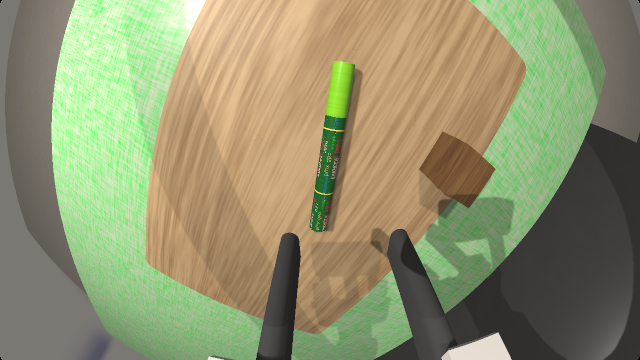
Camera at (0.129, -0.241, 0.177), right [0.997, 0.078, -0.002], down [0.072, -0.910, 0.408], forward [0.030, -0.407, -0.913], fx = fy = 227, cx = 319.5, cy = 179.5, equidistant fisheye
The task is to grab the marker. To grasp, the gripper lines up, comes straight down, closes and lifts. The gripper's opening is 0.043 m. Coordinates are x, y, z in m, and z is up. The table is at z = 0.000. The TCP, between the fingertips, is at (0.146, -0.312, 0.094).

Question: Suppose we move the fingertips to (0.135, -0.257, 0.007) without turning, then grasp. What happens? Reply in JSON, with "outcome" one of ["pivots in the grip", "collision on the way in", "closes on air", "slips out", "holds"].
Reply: {"outcome": "holds"}

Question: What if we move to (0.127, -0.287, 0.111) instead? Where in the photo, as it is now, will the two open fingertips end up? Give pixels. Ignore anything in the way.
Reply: (247, 221) and (365, 220)

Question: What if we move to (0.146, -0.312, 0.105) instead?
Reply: (298, 262) and (393, 258)

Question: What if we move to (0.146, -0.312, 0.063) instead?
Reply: (304, 212) and (375, 210)

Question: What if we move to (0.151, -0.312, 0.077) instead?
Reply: (311, 227) and (388, 224)
